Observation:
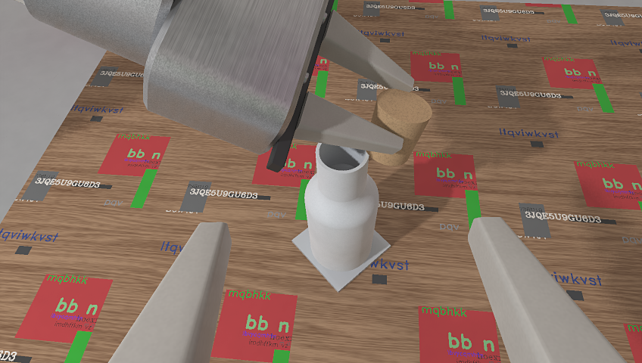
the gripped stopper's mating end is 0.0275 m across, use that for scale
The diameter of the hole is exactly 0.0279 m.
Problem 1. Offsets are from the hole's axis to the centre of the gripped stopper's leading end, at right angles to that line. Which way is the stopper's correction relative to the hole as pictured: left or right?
Left
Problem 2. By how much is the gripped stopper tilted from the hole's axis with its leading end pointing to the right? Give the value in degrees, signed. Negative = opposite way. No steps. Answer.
-10.8
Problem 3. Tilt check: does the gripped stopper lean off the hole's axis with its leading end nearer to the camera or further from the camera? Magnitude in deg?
nearer, 11.8°
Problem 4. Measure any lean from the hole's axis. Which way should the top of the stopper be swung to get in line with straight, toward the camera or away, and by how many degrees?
Toward the camera, 11.8°
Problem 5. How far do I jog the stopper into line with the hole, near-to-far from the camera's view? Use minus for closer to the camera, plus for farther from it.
+3.0 mm
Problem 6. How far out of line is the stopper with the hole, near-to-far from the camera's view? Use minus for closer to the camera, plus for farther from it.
-3.0 mm
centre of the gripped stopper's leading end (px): (386,150)
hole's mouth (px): (342,151)
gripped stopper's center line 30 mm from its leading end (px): (404,107)
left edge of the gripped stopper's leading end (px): (364,145)
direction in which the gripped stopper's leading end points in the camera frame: [-0.19, 0.68, 0.71]
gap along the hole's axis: 8.5 mm
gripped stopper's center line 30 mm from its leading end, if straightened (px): (392,113)
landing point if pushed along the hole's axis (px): (385,159)
